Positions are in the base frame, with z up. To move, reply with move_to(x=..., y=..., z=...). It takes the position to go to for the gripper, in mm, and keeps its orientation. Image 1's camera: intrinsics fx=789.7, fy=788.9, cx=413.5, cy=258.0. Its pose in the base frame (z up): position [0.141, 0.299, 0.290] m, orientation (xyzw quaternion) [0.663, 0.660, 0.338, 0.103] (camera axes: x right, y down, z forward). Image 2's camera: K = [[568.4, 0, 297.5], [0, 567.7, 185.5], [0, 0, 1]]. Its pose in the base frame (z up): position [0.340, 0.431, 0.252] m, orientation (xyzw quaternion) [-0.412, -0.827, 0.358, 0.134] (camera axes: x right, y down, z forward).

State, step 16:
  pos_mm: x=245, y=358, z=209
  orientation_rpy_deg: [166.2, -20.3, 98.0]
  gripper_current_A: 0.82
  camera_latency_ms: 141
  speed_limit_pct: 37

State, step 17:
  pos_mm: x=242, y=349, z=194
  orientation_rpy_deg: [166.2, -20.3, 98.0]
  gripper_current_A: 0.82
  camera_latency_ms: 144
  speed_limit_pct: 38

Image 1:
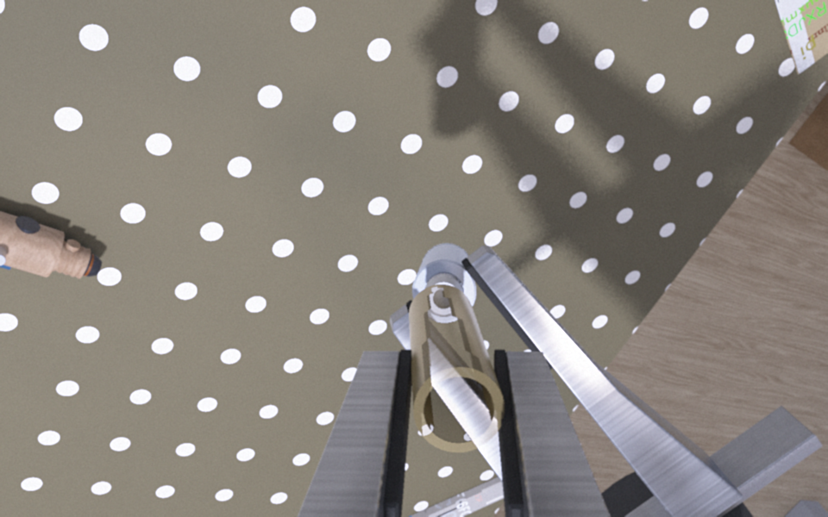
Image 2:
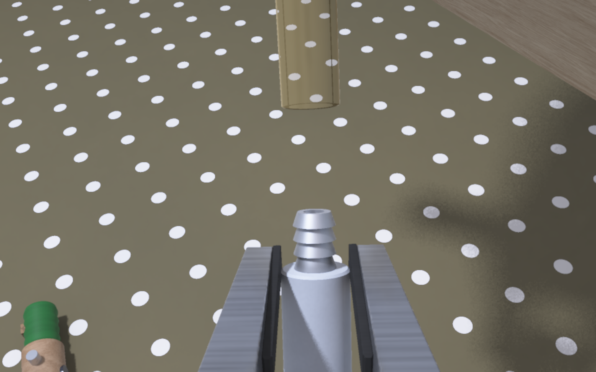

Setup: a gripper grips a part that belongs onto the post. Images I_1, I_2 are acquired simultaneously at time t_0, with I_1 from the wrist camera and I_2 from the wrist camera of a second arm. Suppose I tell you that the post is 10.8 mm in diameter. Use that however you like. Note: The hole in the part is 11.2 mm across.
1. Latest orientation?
[166.2, -20.3, 98.0]
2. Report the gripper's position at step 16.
x=245, y=358, z=209
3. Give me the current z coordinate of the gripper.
194
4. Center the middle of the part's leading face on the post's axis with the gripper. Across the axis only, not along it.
move_to(x=242, y=349, z=194)
